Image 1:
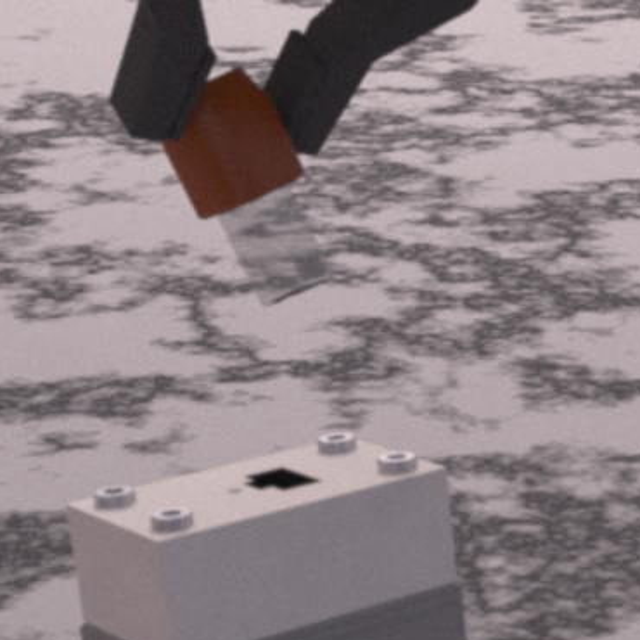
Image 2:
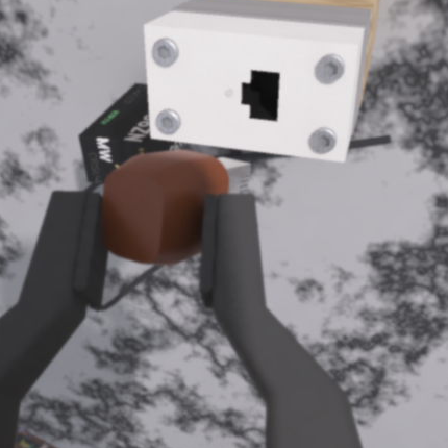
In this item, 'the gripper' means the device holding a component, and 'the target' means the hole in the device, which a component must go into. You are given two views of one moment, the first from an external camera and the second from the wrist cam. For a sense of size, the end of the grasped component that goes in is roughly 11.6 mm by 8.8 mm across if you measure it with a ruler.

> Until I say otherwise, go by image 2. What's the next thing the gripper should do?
Swing the component's tail end 13.5 deg right and 16.1 deg toward the bottom of the picture, pivoting on its tip. Shift the component 0.0098 m toward the top of the picture. Then guide it straight in.
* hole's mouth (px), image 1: (283,478)
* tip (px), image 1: (299,290)
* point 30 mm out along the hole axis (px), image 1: (261,290)
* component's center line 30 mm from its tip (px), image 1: (206,103)
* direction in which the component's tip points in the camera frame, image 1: [0.39, 0.87, 0.30]
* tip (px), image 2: (233,188)
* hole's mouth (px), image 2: (264,96)
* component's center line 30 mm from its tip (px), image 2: (142,214)
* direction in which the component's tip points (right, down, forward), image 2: [0.42, -0.18, 0.89]
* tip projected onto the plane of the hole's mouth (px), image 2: (266,134)
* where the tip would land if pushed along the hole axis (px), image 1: (321,489)
